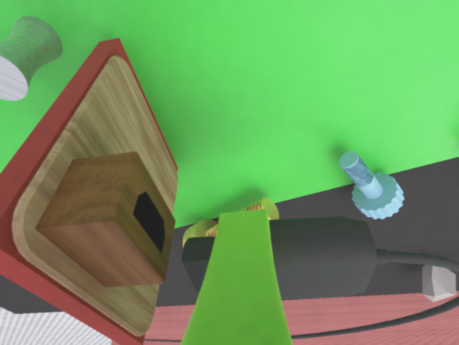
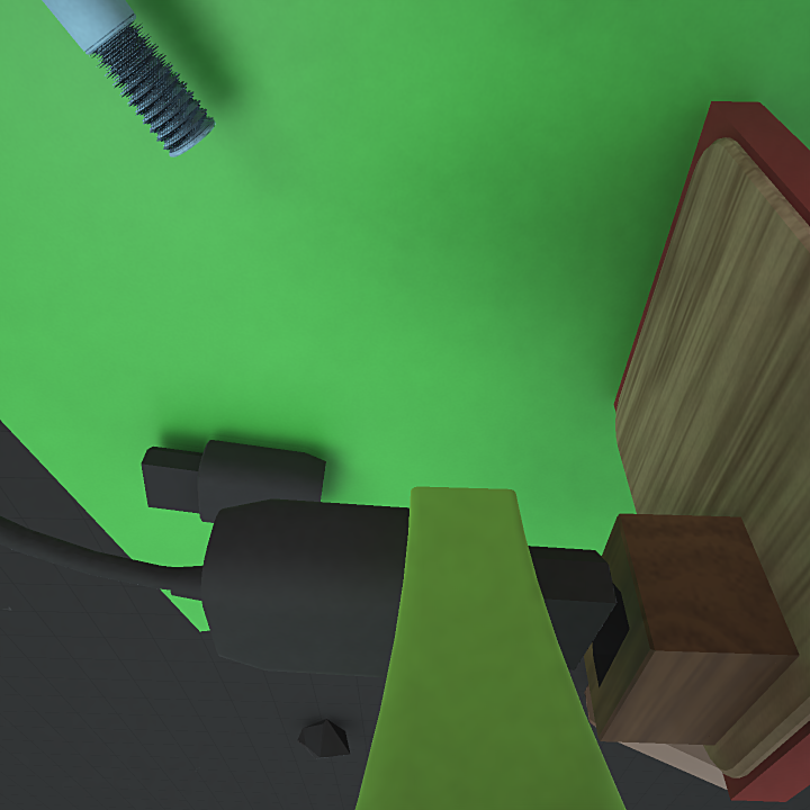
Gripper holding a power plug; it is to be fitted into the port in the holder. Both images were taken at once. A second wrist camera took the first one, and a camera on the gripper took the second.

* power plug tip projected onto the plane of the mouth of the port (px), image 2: (641, 608)
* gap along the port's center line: 6.7 mm
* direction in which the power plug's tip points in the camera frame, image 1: [-0.99, 0.07, 0.11]
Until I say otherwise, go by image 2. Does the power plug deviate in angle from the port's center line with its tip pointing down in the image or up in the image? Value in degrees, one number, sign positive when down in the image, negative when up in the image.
2
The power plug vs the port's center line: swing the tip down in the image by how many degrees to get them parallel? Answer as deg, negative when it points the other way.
-2
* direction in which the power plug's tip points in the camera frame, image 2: [1.00, 0.07, 0.03]
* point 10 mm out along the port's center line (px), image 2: (540, 628)
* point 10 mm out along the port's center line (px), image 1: (188, 217)
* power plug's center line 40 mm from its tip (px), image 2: (280, 587)
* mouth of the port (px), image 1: (152, 220)
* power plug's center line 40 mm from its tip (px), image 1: (335, 257)
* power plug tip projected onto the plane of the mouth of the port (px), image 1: (168, 264)
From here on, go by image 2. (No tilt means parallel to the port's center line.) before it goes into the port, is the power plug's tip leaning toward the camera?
no
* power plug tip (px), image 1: (191, 263)
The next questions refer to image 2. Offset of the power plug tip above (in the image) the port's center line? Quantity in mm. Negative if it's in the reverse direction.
3.1
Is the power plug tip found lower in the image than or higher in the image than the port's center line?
higher
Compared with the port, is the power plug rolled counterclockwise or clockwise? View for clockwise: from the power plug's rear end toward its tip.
clockwise
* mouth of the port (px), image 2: (607, 630)
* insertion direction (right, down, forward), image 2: [1.00, 0.03, -0.01]
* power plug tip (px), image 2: (589, 607)
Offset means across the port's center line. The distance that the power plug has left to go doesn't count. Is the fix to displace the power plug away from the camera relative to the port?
Yes
